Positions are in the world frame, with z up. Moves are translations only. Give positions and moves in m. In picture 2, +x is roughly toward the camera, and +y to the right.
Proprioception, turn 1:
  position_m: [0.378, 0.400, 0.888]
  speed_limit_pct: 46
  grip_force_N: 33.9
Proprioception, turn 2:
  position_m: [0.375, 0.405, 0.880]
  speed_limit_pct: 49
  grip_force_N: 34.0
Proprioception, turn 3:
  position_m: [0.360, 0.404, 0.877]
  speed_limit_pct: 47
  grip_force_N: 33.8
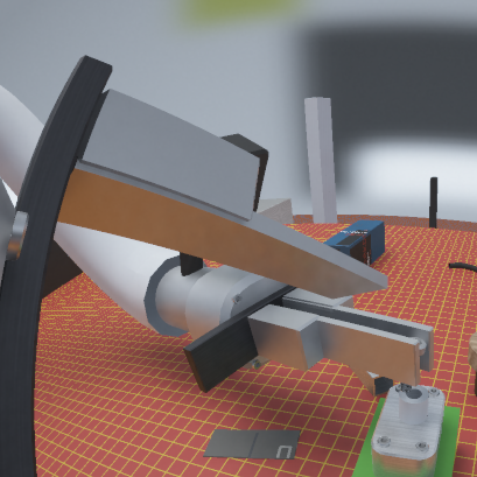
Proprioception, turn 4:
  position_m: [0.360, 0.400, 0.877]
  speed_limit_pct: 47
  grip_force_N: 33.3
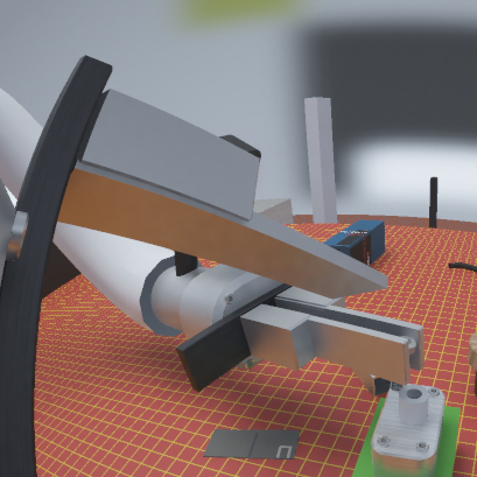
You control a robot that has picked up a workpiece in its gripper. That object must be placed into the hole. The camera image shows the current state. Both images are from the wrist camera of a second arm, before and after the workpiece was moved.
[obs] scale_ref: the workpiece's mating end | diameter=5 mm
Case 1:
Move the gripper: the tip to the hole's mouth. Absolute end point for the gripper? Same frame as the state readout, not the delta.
[0.363, 0.407, 0.876]
